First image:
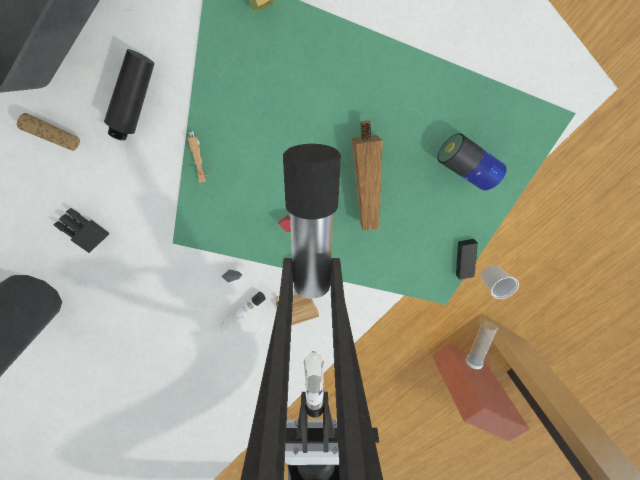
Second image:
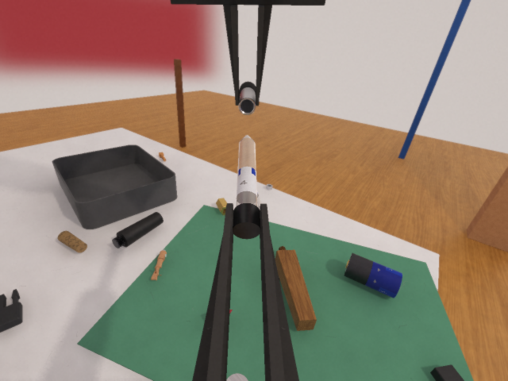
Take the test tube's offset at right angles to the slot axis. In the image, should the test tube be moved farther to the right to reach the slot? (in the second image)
No
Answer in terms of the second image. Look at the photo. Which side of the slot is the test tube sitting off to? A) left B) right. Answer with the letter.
B
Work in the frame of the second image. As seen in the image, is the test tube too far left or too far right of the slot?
Too far right
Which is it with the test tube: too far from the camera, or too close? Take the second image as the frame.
Too far from the camera, 5.1 mm.
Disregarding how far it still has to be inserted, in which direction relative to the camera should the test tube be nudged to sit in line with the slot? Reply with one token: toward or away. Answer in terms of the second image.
toward
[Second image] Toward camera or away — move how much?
5.1 mm toward the camera.
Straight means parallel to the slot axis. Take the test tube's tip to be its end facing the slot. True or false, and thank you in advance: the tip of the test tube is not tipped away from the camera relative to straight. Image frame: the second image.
True
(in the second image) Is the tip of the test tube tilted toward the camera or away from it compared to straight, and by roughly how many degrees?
Toward the camera, 9°
